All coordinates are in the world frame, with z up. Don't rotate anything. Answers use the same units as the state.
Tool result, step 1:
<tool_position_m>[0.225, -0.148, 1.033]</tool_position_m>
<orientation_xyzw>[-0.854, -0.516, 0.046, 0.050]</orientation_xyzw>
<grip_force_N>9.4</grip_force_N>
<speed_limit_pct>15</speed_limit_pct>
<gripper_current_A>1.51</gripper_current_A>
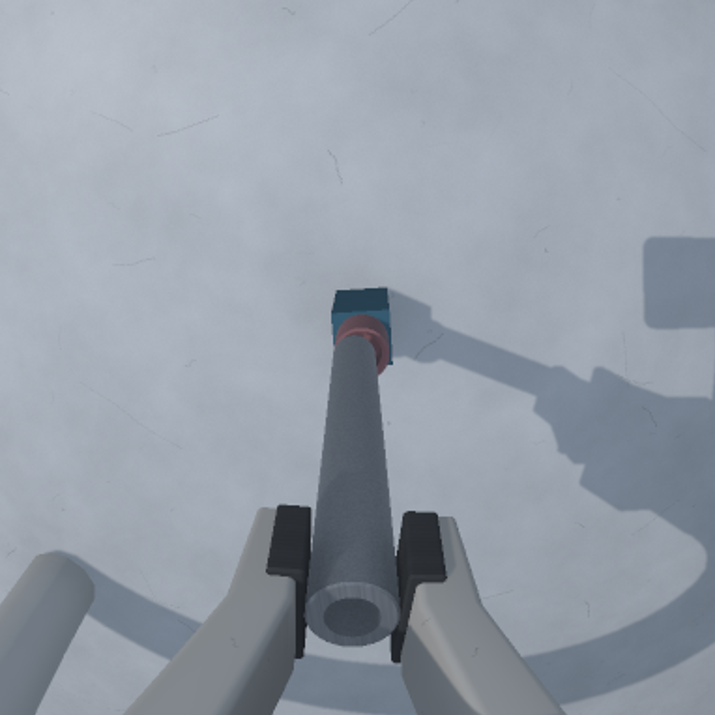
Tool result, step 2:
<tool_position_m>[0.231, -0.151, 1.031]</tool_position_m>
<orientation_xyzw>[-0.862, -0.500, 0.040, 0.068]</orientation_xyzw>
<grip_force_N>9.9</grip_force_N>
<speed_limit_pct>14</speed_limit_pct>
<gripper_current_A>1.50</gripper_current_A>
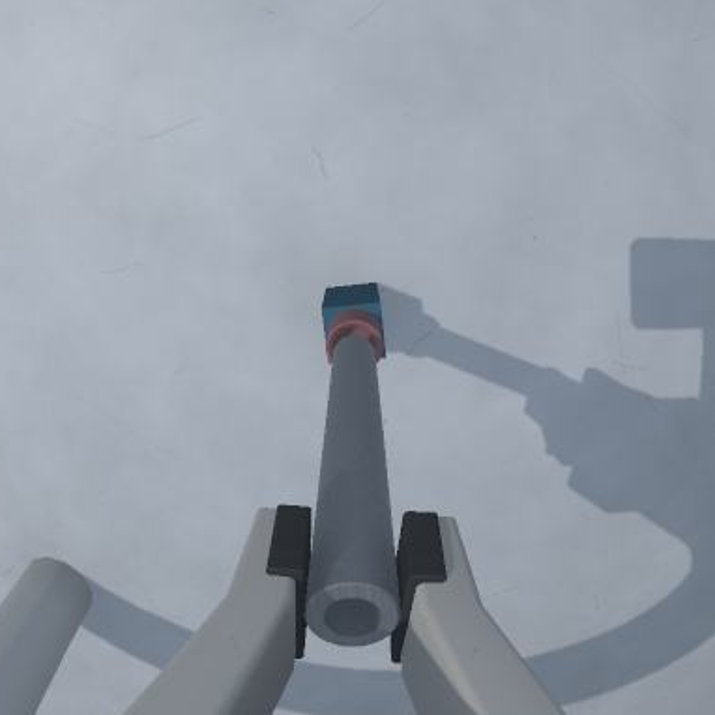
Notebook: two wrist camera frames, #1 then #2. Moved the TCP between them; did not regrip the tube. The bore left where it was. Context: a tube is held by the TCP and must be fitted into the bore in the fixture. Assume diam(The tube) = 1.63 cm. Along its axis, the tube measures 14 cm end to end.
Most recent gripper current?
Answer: 1.50 A
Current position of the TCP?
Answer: [0.231, -0.151, 1.031]
